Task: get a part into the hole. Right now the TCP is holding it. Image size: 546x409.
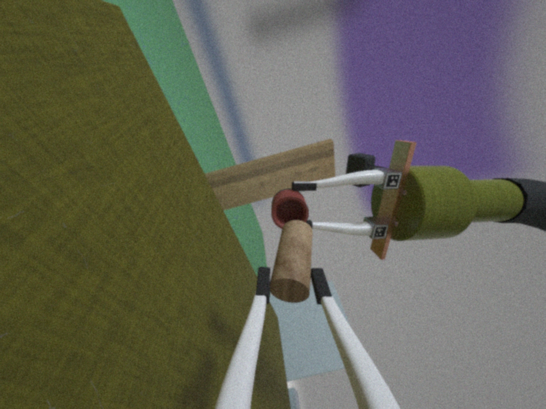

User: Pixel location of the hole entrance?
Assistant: (290,214)

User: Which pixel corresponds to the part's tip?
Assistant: (297,232)

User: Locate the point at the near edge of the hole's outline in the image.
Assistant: (287,201)

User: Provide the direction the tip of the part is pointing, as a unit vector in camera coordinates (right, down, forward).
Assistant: [0.18, -0.57, 0.80]

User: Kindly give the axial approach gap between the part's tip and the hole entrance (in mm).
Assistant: 27

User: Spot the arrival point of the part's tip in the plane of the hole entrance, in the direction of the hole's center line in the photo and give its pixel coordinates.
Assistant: (294,217)

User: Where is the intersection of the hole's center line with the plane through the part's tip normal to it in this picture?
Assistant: (292,228)

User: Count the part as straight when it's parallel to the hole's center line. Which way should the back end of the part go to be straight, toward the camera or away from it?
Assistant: Toward the camera, by 11°.

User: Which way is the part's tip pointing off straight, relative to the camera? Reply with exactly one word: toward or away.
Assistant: toward

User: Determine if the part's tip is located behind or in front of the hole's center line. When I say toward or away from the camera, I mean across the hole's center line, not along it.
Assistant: behind

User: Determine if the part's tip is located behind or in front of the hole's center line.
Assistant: behind
